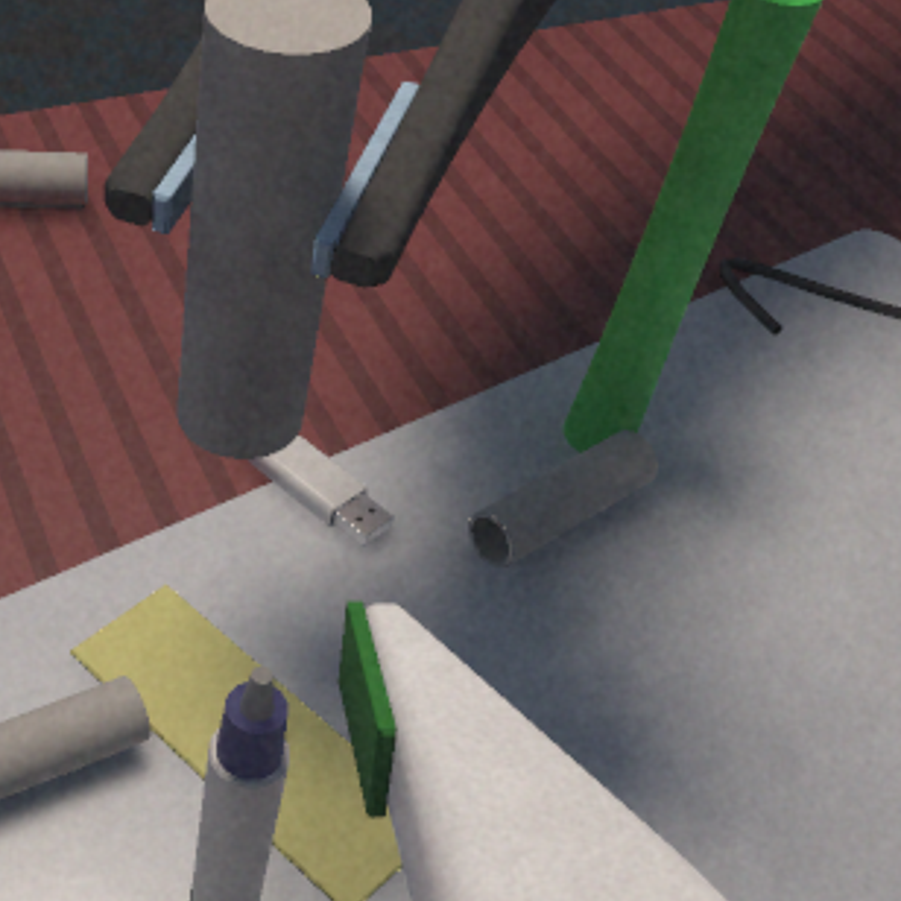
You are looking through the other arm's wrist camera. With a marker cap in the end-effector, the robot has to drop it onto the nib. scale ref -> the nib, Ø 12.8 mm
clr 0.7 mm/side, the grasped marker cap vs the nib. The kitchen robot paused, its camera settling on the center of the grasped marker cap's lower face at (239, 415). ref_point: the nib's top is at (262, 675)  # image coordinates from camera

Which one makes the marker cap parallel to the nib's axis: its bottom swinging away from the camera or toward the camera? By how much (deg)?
0°
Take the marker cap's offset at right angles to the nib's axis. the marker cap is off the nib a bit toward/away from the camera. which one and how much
toward, 2.3 mm
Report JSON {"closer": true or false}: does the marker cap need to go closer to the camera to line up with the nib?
{"closer": false}
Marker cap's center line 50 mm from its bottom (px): (279, 80)
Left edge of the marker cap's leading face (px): (177, 407)
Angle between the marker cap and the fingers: 90°
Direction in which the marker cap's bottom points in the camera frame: [-0.02, 0.62, 0.78]
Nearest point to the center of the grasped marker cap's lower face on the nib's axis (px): (305, 411)
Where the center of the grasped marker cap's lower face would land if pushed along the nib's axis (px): (209, 678)
